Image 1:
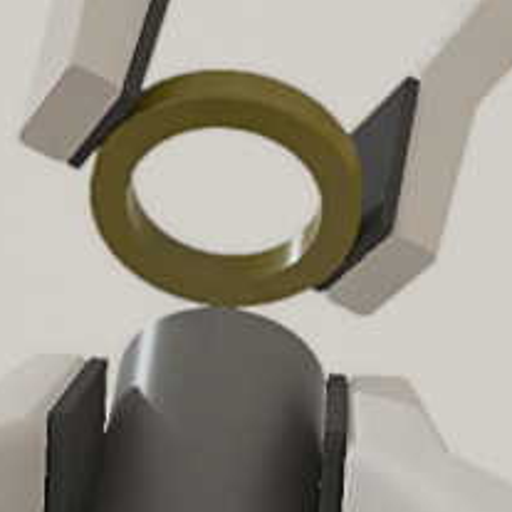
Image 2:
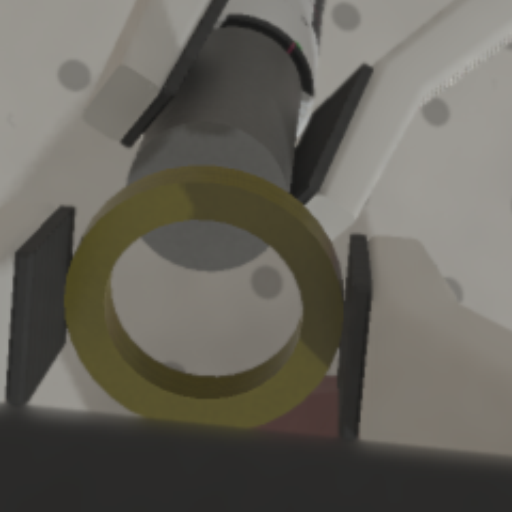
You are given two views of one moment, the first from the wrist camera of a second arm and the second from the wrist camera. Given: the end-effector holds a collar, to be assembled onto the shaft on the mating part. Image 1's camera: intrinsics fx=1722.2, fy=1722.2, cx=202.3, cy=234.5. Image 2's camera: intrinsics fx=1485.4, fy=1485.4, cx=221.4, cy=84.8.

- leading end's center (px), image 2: (207, 290)
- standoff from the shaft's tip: 2.2 cm
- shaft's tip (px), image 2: (206, 198)
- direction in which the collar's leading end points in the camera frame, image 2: [0.09, -0.33, 0.94]
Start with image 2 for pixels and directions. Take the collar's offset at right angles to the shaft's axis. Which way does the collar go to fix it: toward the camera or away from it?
Away from the camera, 1 mm.
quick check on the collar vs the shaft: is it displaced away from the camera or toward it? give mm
toward the camera, 1 mm
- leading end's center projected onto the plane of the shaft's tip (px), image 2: (228, 196)
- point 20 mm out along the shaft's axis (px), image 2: (184, 283)
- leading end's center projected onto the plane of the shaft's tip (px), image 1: (200, 370)
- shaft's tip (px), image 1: (221, 385)
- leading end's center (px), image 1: (223, 208)
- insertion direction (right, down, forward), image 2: [0.09, -0.33, 0.94]
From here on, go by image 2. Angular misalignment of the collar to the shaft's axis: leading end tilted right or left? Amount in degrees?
0°
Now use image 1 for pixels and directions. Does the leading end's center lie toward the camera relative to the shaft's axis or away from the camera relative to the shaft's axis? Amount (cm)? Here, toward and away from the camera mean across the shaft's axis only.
toward, 0.1 cm
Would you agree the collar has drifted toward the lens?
Yes
